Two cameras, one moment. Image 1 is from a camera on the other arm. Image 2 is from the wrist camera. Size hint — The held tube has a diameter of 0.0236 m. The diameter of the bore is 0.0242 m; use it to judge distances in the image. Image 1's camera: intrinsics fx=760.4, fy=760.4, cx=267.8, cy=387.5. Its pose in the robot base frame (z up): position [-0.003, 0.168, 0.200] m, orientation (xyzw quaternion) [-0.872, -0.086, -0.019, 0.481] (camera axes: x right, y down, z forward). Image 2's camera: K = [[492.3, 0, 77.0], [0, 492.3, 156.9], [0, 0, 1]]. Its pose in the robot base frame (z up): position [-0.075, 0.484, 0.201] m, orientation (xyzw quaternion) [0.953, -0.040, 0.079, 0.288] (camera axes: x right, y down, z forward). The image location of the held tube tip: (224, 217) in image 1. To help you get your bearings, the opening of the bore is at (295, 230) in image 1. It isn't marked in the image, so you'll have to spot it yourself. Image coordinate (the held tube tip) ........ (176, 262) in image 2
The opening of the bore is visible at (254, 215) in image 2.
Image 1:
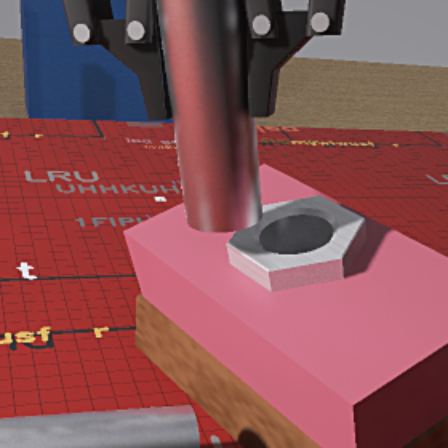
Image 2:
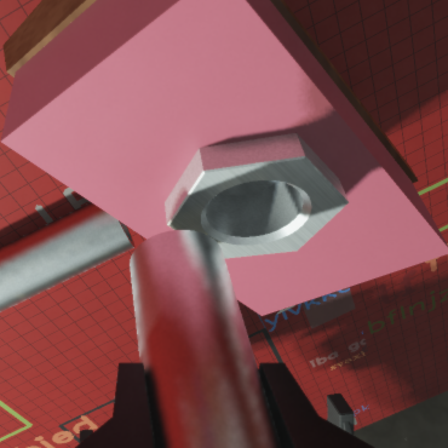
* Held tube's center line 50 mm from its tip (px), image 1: (206, 42)
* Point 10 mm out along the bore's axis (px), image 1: (292, 202)
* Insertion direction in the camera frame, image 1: [0.13, 0.72, 0.68]
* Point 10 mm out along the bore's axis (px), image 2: (263, 248)
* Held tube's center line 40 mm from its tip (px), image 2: (209, 425)
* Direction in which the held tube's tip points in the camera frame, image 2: [0.00, -0.61, 0.79]
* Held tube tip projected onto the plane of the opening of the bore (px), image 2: (172, 229)
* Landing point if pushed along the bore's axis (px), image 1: (230, 245)
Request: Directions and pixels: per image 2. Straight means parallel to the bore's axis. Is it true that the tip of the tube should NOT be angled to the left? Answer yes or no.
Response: yes
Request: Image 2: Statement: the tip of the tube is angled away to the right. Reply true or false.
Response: false
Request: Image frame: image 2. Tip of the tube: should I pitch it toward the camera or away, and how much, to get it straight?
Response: Toward, 7°
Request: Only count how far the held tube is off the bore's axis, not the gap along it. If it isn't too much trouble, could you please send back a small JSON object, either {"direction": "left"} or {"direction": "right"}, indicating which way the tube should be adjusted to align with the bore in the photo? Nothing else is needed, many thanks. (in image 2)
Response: {"direction": "right"}
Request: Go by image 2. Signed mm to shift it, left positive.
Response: -21.4 mm
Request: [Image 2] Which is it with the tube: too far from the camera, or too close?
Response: Too far from the camera, 1.1 mm.
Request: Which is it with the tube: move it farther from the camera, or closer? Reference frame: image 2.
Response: Move it closer to the camera, 1.1 mm.
